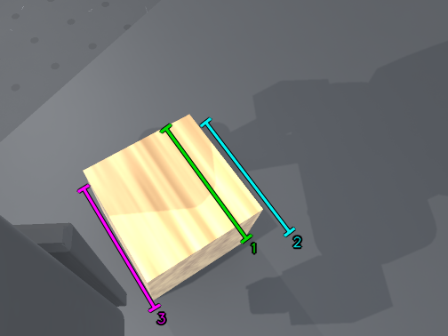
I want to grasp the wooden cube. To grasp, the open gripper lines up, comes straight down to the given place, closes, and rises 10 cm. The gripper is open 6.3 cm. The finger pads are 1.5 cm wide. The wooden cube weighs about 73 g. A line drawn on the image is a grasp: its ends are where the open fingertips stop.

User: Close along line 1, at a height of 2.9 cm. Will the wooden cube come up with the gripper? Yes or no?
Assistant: Yes
